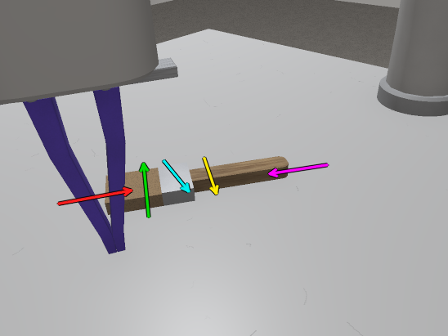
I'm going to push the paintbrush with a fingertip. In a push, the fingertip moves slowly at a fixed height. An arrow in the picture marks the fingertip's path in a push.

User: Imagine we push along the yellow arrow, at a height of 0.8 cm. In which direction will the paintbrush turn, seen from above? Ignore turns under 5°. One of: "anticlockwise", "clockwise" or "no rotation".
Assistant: clockwise
